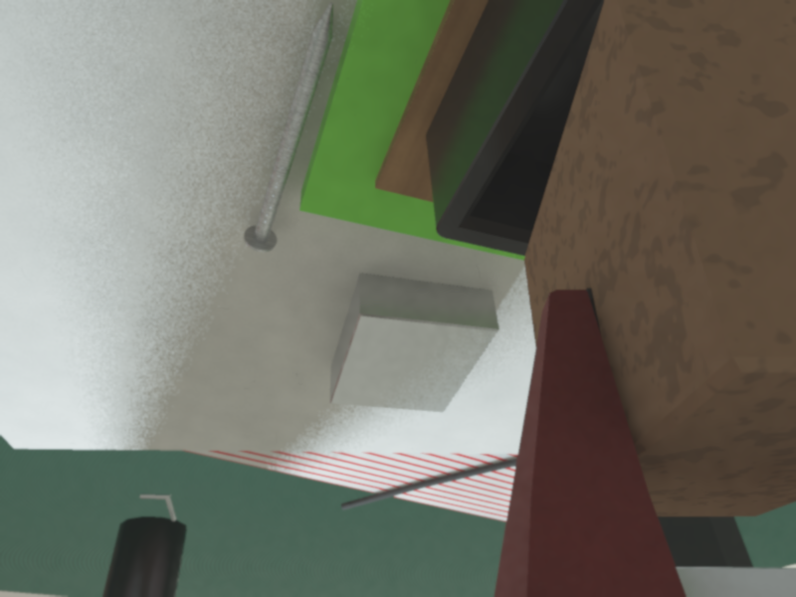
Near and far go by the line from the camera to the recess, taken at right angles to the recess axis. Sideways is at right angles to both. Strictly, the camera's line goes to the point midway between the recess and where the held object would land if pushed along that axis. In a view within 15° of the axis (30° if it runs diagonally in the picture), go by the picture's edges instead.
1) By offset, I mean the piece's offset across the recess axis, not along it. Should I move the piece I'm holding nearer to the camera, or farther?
I should move it farther.
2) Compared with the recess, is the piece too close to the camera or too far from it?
Too close
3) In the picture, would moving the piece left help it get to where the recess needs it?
Yes
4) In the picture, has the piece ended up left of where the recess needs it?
No
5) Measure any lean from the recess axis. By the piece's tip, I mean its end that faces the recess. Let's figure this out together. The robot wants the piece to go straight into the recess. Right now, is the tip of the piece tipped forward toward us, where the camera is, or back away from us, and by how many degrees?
Forward toward us, 4 degrees.
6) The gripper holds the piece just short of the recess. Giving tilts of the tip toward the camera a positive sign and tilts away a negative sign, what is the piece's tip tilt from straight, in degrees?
+4°
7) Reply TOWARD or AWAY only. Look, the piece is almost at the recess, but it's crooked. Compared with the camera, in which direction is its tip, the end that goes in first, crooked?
TOWARD
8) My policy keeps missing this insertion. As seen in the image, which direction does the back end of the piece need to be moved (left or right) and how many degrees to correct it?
Right, 6 degrees
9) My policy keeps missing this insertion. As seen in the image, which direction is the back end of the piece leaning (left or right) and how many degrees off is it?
Left, 6 degrees
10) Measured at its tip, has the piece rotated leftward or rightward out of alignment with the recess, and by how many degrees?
Rightward, 6°
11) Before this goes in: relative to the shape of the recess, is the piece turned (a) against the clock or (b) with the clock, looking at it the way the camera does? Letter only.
a
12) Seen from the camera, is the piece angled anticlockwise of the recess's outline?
Yes
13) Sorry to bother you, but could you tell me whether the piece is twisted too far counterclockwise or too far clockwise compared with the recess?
Counterclockwise
